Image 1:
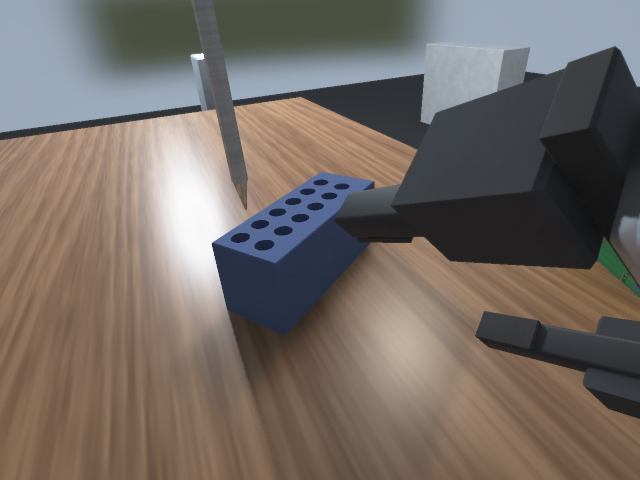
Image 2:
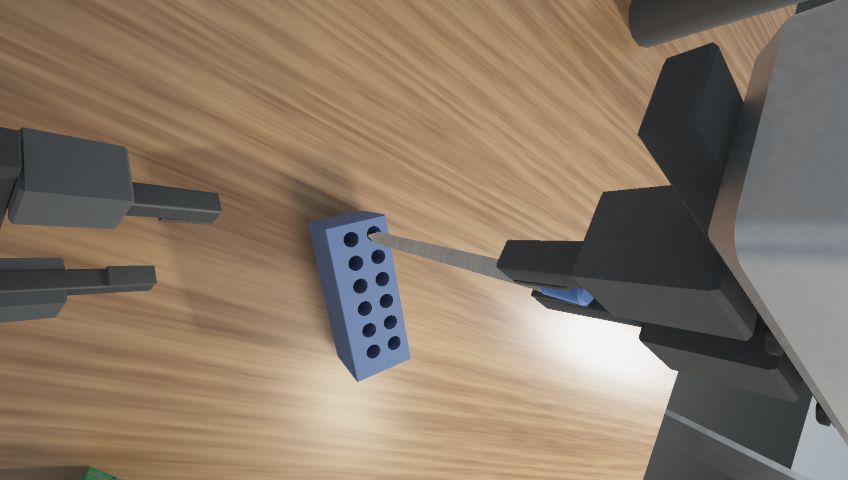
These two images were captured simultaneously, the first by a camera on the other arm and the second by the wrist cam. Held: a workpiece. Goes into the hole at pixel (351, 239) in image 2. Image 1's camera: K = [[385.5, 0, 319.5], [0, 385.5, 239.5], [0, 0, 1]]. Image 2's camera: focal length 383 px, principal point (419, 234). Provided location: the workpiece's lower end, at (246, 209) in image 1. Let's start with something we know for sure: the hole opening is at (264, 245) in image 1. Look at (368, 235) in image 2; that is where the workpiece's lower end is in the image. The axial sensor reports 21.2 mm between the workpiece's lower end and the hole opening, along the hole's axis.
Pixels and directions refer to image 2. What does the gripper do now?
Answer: Move the workpiece 0.6 cm toward the bottom of the picture and 0.1 cm to the near side. Then slide it straight in.
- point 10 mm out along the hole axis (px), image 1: (261, 227)
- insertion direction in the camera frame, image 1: [0.06, 0.85, 0.52]
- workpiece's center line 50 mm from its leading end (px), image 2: (409, 246)
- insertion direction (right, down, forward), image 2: [-0.49, -0.12, 0.87]
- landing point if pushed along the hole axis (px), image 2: (356, 231)
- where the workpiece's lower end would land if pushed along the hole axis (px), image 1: (252, 247)
